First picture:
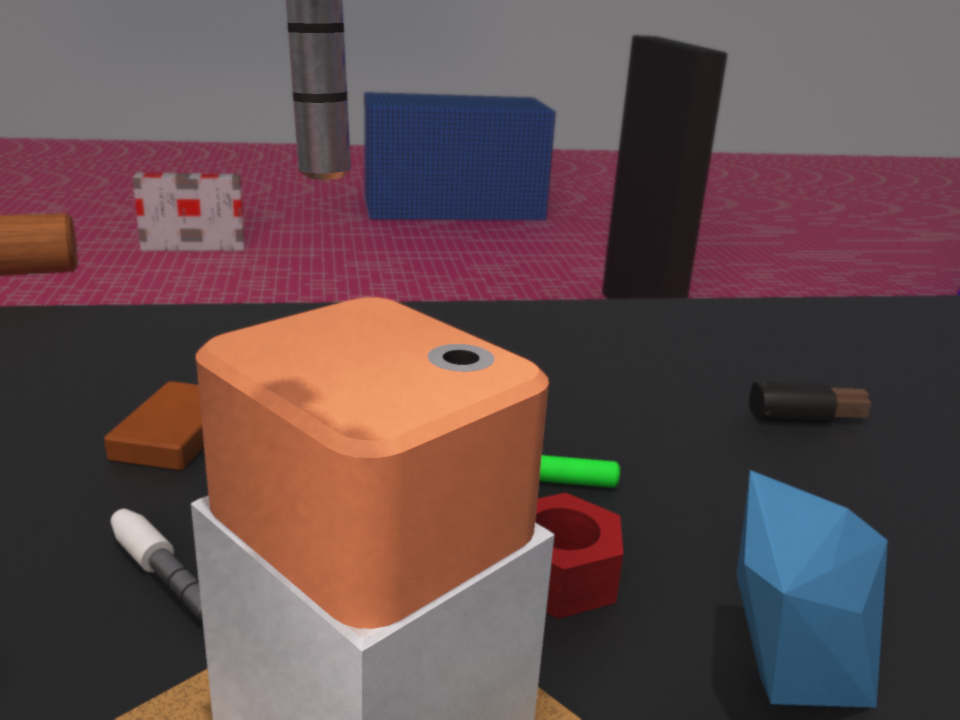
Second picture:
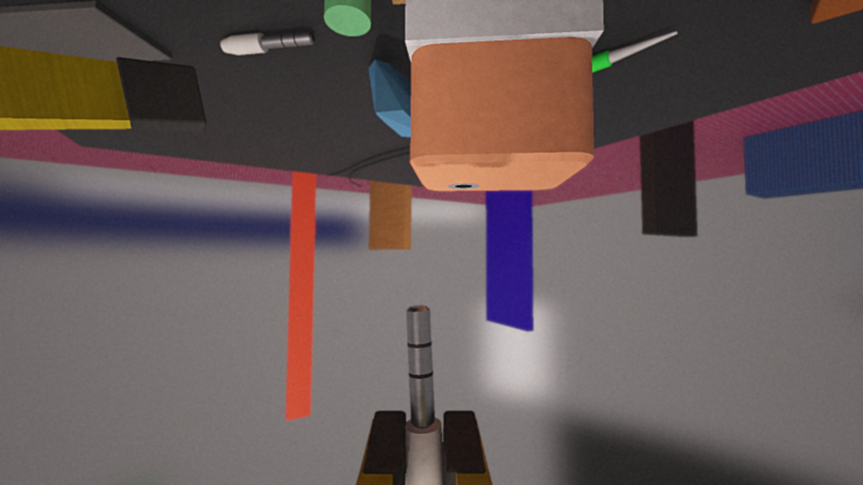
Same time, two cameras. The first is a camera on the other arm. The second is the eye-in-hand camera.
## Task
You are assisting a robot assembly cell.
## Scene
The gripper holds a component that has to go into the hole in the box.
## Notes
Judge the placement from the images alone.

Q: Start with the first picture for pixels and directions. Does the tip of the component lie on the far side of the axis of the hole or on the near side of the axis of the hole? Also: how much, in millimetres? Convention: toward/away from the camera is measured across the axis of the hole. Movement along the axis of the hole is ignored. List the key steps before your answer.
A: The first picture: tip at (325, 176), hole at (461, 357)
The second picture: tip at (418, 306), hole at (463, 186)
Let g be the gap along the axis, d the offset away from the first picture's camera, and s the offset to the right in the first picture
s ≈ -20.1 mm
In the first picture it looks 21.3 mm out along the axis: 0.91 g + 0.41 d + 0.03 s = 21.3
In the second picture it looks -11.9 mm across the axis (right is positive): 0.75 d - 0.66 s = -11.9
Solving: g = 39.2 mm, d = -33.6 mm
Answer: near side, 33.6 mm

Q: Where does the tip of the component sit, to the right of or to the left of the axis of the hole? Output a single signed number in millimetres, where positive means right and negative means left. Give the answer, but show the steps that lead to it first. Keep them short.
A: Tip at (325, 176), hole at (461, 357)
Gap along the axis ≈ 39.1 mm
Pushed straight in, it lands at (331, 452)
Its miss has a component of 126.4 px left
Scale that way ≈ 6.3 px/mm
Offset = 126.4 / 6.3 = 20.1 mm
Answer: -20.1

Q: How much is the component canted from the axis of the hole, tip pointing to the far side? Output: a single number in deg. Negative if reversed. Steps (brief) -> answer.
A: Tip at (325, 176)
10 mm back along its center line: (319, 90)
If it were straight, that would be at (323, 91)
The difference has a component of 0.5 px to the far side
At about 1.4 px/mm, that's 0.5 / 1.4 = 0.4 mm
Its rear end leans asin(0.4 / 10) = 2° that way, so its tip points to the near side
Answer: -2

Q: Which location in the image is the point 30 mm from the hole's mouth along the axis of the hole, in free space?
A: (469, 190)

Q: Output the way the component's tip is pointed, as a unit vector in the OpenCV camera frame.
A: [-0.01, 0.92, 0.39]

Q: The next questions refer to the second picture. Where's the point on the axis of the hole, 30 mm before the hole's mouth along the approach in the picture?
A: (463, 266)

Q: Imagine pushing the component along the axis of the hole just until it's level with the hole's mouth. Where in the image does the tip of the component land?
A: (419, 159)

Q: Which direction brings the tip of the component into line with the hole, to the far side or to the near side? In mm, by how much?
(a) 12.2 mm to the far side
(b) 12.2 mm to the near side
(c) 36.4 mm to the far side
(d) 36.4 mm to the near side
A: c

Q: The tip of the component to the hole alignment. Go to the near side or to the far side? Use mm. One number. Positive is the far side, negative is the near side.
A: 36.4
